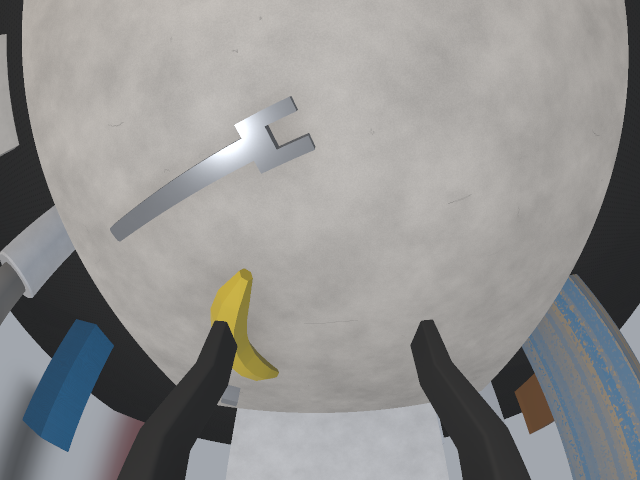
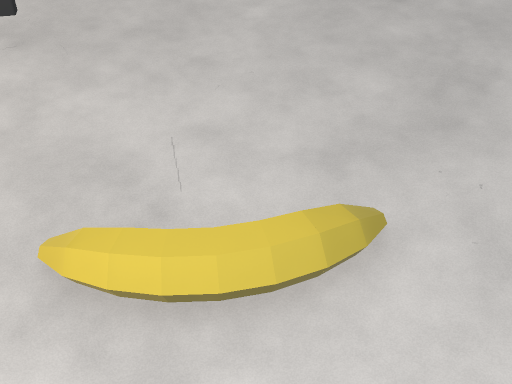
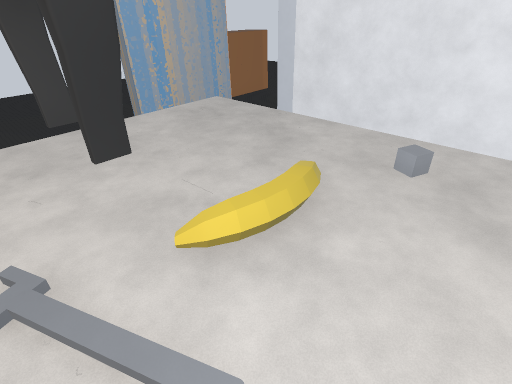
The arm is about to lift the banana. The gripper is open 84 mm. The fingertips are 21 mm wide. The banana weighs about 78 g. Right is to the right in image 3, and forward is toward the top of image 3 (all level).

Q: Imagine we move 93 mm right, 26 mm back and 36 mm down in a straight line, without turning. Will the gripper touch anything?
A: No
